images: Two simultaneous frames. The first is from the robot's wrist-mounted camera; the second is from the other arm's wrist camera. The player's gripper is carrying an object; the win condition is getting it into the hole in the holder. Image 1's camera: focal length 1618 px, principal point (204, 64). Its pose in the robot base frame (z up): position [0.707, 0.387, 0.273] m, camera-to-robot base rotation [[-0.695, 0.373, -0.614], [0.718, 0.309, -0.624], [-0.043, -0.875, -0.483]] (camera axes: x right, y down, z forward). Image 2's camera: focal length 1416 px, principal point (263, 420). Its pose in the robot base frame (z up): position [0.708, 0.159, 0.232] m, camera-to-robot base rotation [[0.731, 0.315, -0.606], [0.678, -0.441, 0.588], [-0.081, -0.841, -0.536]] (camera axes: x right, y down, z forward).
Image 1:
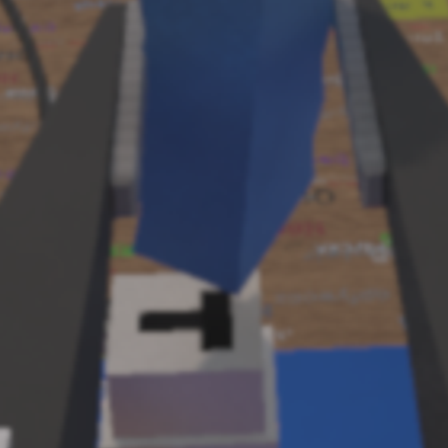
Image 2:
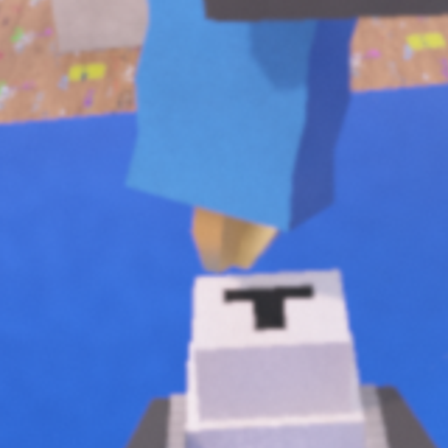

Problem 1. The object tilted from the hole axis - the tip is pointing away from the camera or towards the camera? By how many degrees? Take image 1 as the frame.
Away, 10°
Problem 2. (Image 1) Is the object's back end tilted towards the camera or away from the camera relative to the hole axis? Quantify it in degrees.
Towards, 10°
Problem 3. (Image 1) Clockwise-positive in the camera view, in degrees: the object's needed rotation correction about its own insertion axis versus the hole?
-27°
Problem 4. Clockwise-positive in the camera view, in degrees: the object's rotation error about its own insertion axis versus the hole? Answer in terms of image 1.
27°
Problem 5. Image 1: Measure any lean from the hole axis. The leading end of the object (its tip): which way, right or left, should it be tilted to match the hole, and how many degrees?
Right, 5°
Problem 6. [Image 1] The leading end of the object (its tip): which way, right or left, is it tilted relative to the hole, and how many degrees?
Left, 5°
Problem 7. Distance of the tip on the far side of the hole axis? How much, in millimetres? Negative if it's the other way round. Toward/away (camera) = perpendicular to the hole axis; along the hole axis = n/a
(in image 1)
5.5
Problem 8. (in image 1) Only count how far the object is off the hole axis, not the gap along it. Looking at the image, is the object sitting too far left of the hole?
No
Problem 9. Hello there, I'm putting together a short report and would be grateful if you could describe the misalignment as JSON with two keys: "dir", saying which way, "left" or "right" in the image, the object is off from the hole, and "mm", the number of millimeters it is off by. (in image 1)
{"dir": "right", "mm": 4.9}
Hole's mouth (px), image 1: (185, 320)
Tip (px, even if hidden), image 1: (221, 266)
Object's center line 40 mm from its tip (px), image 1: (240, 20)
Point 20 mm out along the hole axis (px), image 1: (176, 188)
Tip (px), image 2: (222, 265)
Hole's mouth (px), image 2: (269, 308)
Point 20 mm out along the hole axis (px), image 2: (261, 157)
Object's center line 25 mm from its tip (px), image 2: (246, 69)
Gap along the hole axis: 3.9 mm
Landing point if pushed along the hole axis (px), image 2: (224, 293)
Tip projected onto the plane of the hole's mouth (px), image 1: (222, 290)
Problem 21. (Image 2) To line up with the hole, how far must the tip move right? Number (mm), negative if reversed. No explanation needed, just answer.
5.5
